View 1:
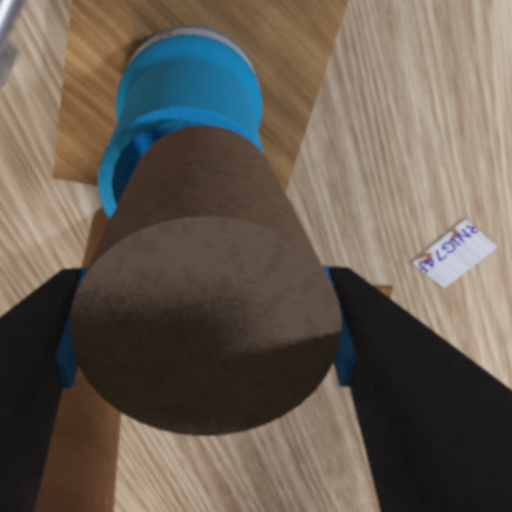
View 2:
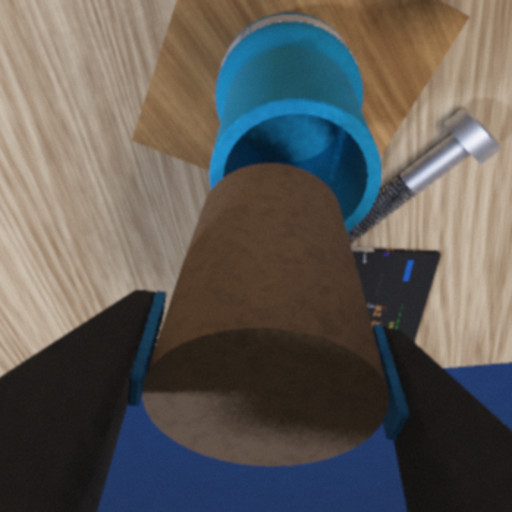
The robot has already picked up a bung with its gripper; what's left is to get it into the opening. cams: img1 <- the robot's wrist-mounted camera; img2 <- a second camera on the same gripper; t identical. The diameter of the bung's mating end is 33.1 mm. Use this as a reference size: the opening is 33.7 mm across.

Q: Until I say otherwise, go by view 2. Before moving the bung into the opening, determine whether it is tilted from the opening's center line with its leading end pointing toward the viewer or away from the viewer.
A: toward

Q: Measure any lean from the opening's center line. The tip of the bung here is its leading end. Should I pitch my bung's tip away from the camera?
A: Yes.

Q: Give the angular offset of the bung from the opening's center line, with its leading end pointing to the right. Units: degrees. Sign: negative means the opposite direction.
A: +1

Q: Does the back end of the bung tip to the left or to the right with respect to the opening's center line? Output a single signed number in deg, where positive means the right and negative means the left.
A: -1

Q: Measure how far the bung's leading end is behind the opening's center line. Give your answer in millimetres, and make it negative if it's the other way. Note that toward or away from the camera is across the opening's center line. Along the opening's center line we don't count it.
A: +4

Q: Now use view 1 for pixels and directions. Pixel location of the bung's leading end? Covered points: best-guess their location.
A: (203, 193)

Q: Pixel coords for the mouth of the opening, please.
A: (183, 188)

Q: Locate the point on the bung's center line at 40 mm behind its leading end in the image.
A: (205, 327)

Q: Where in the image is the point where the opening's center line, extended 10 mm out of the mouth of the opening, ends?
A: (182, 210)

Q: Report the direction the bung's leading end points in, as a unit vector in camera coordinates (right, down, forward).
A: [0.00, -0.34, 0.94]

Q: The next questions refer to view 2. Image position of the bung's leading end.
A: (271, 222)

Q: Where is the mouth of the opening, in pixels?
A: (295, 181)

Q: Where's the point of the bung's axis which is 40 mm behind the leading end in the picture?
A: (265, 396)

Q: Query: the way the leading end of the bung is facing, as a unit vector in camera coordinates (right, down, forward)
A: [0.03, -0.57, 0.82]

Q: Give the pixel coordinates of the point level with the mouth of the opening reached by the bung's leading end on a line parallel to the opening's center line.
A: (271, 195)

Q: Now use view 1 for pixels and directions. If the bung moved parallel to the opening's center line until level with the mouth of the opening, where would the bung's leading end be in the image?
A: (203, 169)

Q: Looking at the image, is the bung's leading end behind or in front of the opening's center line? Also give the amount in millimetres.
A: in front, 5 mm
